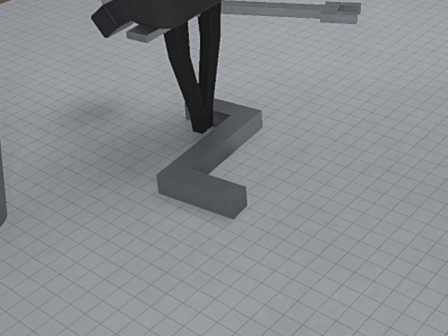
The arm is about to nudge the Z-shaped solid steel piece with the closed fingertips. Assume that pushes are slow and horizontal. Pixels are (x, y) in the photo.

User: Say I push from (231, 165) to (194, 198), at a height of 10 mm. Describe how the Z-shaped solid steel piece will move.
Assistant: It slides, and turns clockwise by about 10° (seen from above).
